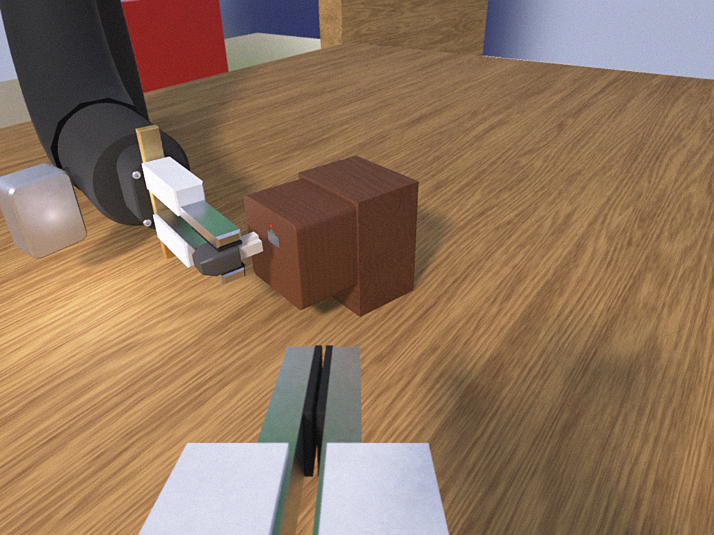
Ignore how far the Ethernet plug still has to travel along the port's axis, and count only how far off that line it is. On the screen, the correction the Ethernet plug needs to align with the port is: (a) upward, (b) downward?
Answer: (b) downward
